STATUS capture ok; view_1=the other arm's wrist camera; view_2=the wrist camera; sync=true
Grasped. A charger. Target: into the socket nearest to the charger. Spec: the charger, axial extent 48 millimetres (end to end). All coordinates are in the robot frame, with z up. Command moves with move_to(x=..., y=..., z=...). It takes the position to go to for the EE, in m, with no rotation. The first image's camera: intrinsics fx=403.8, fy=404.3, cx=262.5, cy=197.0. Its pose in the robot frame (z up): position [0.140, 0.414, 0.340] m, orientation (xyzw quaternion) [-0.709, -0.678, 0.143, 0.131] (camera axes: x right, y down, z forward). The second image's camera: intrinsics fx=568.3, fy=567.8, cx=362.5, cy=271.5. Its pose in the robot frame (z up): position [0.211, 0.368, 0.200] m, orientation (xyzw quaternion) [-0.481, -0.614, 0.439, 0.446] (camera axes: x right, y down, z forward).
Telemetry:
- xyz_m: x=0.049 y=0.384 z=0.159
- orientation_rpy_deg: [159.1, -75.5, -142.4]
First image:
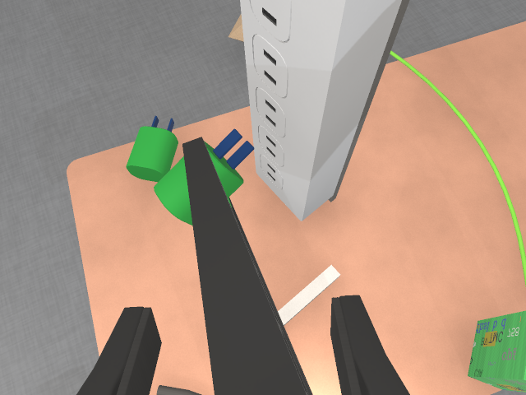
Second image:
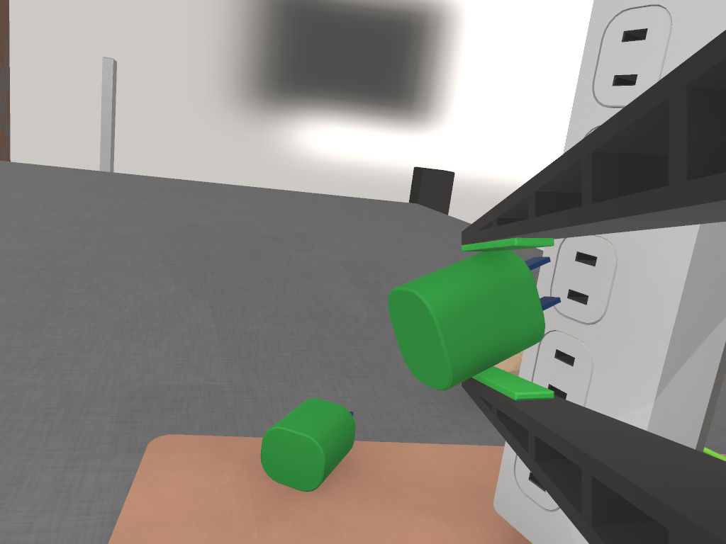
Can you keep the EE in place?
move_to(x=0.049, y=0.384, z=0.159)
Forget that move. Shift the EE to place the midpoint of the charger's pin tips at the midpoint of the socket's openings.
move_to(x=0.035, y=0.397, z=0.158)
